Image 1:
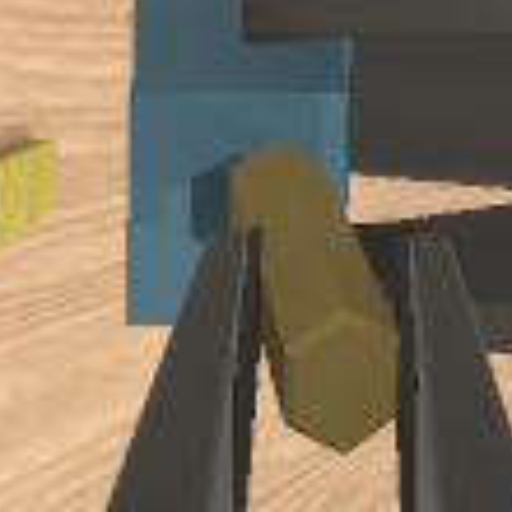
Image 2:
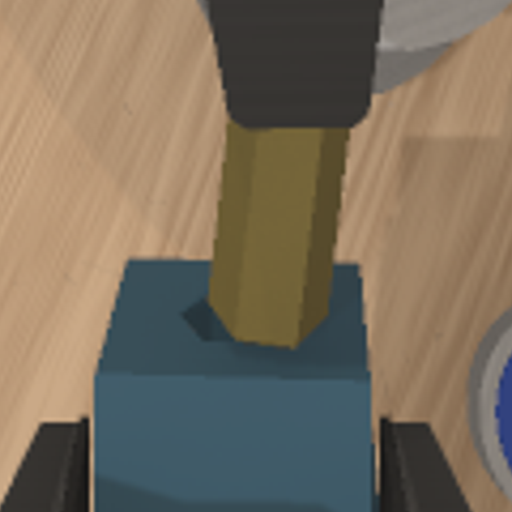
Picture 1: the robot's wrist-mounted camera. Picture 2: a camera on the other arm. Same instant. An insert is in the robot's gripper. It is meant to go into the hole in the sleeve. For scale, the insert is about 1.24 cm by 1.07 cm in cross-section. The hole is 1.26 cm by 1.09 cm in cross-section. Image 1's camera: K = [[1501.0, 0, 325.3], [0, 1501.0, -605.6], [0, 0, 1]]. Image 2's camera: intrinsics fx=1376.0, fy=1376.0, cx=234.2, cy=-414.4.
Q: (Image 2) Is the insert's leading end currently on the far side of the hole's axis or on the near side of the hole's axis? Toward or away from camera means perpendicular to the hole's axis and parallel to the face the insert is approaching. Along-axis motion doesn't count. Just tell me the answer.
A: near side
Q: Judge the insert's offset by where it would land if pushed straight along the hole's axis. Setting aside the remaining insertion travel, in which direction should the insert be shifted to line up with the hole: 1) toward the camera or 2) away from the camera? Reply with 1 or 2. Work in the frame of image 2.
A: 2
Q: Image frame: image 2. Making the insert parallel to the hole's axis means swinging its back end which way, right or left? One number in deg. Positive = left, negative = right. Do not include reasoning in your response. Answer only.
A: +6.0
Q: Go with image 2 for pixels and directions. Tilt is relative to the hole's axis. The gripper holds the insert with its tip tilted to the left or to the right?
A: The tip is tilted to the left.
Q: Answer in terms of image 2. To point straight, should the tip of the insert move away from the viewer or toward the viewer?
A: toward
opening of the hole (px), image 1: (235, 209)
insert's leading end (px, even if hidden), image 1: (275, 192)
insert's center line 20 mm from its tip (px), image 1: (305, 274)
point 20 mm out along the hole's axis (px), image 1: (229, 316)
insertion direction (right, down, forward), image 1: [-0.03, -0.01, 1.00]
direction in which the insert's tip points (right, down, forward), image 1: [-0.18, 0.10, 0.98]
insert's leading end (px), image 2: (266, 315)
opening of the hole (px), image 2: (238, 313)
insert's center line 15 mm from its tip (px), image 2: (282, 179)
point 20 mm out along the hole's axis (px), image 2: (238, 123)
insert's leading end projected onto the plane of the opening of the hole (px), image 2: (266, 336)
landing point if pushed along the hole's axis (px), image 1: (275, 182)
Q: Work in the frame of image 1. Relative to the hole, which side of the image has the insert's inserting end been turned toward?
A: Left
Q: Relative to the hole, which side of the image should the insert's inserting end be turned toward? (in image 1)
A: Right
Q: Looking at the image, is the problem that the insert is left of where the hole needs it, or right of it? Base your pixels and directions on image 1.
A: It's right of it.
